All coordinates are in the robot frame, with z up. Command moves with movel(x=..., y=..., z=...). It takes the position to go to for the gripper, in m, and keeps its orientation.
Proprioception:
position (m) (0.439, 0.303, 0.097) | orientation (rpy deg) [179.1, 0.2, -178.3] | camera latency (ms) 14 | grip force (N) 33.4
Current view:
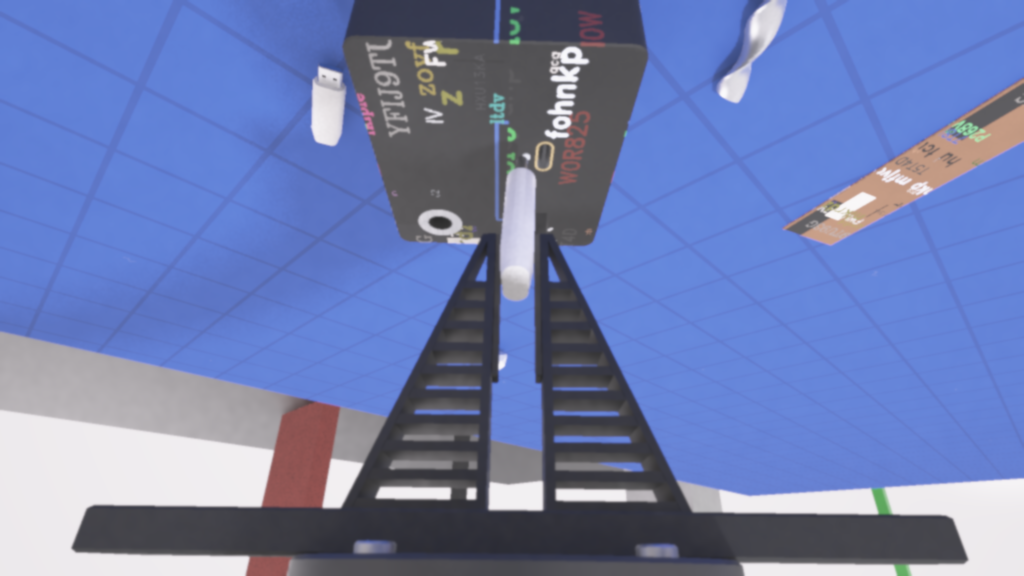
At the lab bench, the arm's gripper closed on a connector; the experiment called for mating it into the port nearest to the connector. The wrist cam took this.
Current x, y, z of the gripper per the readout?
(0.439, 0.303, 0.097)
